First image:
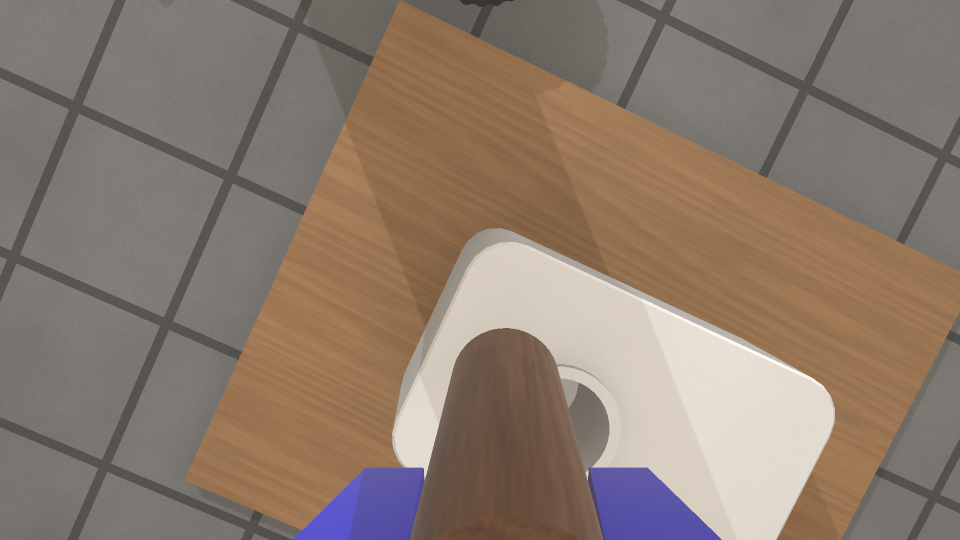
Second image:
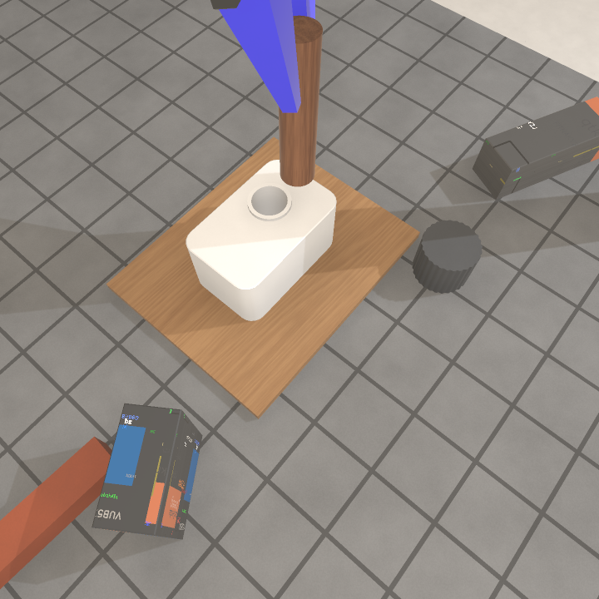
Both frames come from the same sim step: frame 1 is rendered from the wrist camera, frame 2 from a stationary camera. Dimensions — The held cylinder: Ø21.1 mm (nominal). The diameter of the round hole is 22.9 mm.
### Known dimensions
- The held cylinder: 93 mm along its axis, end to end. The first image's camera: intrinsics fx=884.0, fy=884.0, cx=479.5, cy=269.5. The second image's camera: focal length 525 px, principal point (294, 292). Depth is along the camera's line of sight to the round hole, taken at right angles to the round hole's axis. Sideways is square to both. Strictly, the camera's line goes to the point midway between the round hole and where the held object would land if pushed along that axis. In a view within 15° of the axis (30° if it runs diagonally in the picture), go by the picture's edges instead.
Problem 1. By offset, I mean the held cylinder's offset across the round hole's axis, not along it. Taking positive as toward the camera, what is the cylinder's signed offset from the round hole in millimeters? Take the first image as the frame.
+18.3 mm
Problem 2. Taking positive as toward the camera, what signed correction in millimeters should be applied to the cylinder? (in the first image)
-18.3 mm
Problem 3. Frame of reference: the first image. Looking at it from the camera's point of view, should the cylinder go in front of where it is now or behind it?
behind
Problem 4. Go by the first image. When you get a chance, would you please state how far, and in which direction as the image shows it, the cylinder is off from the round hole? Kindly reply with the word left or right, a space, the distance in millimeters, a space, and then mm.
left 6.4 mm
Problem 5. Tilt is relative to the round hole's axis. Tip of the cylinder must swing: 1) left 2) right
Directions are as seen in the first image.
1
